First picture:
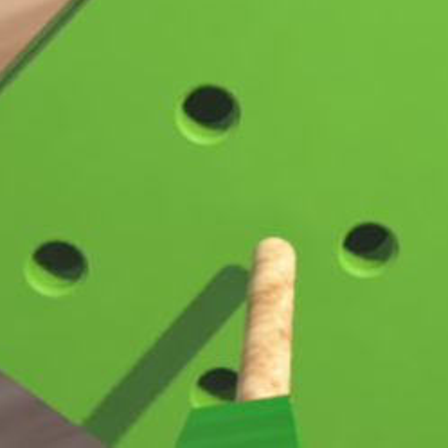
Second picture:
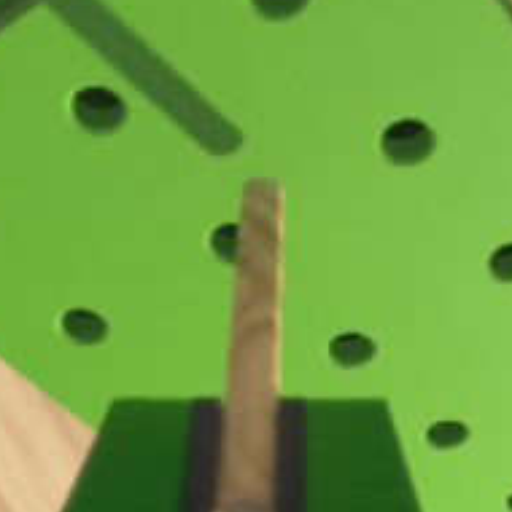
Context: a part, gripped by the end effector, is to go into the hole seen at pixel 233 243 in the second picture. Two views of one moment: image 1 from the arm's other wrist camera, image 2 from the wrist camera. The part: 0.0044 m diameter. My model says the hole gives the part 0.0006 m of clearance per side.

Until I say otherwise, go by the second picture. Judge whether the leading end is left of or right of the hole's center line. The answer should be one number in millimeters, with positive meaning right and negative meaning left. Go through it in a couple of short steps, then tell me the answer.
Leading end at (262,193), hole at (233,243)
Gap along the axis ≈ 3.3 mm
Pushed straight in, it lands at (261,174)
Its miss has a component of 29.7 px right
Scale that way ≈ 9.2 px/mm
Offset = 29.7 / 9.2 = 3.2 mm
Answer: 3.2

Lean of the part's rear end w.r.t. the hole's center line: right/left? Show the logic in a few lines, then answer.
Leading end at (262,193)
30 mm back along its center line: (251,391)
If it were straight, that would be at (272,415)
The difference has a component of 20.4 px left
At about 12.2 px/mm, that's 20.4 / 12.2 = 1.7 mm
Its rear end leans asin(1.7 / 30) = 3° that way, so its leading end points right
Answer: Left

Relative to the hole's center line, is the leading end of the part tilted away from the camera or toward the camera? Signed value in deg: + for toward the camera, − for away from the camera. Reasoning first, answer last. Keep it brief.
If it were straight, the part would be seen about 39° from end-on
It's seen about 33° from end-on
Its rear end leans 39 - 33 = 6° toward the camera, so its leading end points away from the camera
Answer: -6

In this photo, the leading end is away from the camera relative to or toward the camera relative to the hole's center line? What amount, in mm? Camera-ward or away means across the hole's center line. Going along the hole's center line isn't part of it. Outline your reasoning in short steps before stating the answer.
The second picture: leading end at (262,193), hole at (233,243)
The first picture: leading end at (273,256), hole at (368,249)
Let g be the gap along the axis, d the offset away from the second picture's camera, and s the offset to the right in the second picture
s ≈ 3.2 mm
In the second picture it looks -5.2 mm out along the axis: 0.67 g + 0.75 d - 0.01 s = -5.2
In the first picture it looks -9.6 mm across the axis (right is positive): 1.0 d + 0.07 s = -9.6
Solving: g = 3.3 mm, d = -9.8 mm
Answer: 9.8 mm toward
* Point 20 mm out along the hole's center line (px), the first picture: (397,363)
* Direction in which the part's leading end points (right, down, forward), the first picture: [0.00, -0.33, 0.95]
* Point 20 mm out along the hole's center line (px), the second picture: (235,376)
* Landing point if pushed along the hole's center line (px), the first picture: (271,240)

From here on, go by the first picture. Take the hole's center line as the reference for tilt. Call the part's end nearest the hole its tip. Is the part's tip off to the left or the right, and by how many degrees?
The right, 6°

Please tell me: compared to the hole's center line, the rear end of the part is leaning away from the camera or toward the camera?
Away

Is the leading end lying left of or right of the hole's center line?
Left
